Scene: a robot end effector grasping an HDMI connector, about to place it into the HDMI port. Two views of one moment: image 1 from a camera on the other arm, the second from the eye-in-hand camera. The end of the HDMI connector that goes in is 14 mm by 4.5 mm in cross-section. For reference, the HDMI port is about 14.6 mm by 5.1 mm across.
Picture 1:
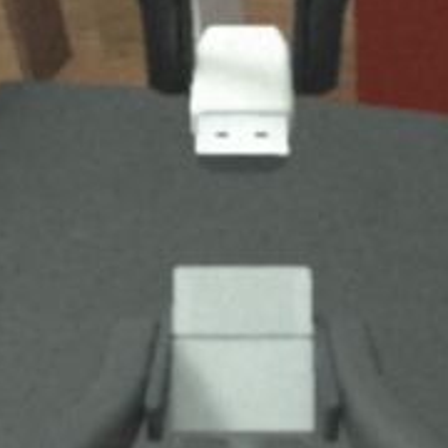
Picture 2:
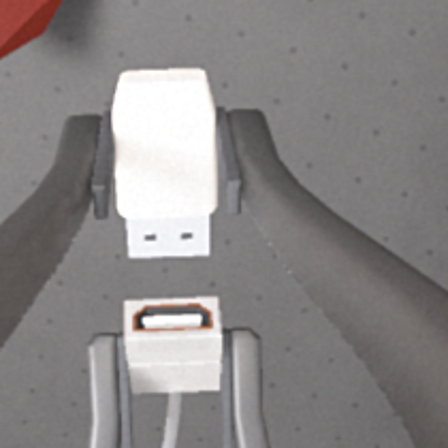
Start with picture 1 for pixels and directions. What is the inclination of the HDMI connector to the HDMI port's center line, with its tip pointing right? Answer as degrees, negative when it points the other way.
-1
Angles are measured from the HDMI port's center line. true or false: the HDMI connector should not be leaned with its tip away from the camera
false
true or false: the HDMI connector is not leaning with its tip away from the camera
true
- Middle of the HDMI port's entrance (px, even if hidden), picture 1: (242, 278)
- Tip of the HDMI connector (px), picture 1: (241, 163)
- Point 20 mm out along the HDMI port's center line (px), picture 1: (242, 157)
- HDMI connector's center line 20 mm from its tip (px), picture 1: (242, 83)
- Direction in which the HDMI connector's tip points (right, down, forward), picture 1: [-0.01, 0.83, -0.56]
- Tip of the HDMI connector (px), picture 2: (168, 249)
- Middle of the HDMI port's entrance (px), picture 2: (172, 317)
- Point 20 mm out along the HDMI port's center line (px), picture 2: (169, 256)
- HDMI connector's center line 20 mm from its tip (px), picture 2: (165, 149)
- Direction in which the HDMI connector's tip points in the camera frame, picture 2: [0.04, 0.90, 0.43]
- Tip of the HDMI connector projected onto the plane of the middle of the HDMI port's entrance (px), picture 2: (171, 310)
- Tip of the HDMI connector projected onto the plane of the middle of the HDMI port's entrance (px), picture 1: (241, 282)
